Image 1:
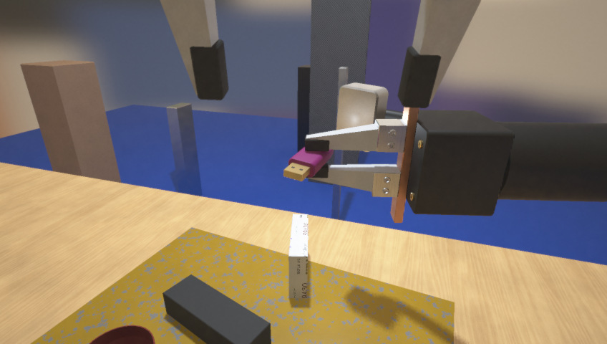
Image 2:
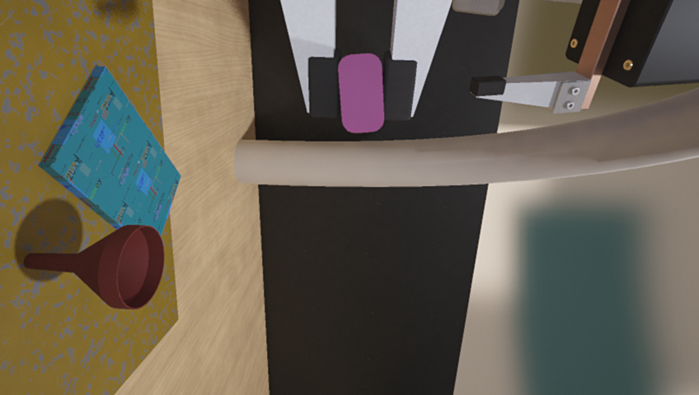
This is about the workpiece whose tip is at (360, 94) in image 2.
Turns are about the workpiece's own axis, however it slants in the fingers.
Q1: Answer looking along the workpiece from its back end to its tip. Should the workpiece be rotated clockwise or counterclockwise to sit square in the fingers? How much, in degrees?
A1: Clockwise, 6 deg
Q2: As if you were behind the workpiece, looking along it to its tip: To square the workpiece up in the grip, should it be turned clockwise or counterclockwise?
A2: Clockwise
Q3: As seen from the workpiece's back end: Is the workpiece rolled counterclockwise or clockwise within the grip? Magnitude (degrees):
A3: Counterclockwise, 6 deg
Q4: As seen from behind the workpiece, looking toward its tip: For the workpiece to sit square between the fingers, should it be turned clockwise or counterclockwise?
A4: Clockwise
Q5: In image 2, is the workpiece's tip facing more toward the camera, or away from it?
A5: Away
